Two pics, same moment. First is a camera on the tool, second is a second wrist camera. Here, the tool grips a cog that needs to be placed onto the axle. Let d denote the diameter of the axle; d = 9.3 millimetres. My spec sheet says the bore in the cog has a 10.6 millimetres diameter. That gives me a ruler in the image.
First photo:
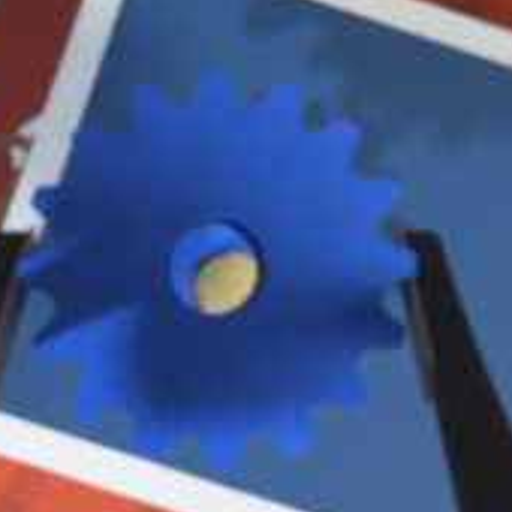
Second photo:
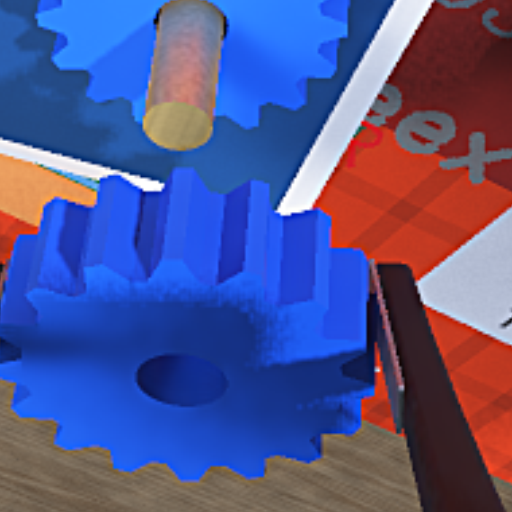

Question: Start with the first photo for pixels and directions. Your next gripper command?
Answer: Move the cog 4.2 mm right and 2.1 mm down in the image. Then push it straight on.
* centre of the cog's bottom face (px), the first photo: (212, 269)
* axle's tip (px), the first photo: (233, 287)
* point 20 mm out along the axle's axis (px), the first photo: (244, 287)
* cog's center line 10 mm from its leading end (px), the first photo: (217, 267)
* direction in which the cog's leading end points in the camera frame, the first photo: [-0.08, 0.14, 0.99]
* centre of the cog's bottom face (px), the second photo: (191, 291)
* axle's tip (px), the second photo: (177, 126)
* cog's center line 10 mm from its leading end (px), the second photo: (183, 360)
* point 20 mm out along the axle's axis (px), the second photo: (161, 244)
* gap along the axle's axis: 25.3 mm
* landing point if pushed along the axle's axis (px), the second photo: (209, 139)
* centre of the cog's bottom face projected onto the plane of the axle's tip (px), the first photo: (202, 271)
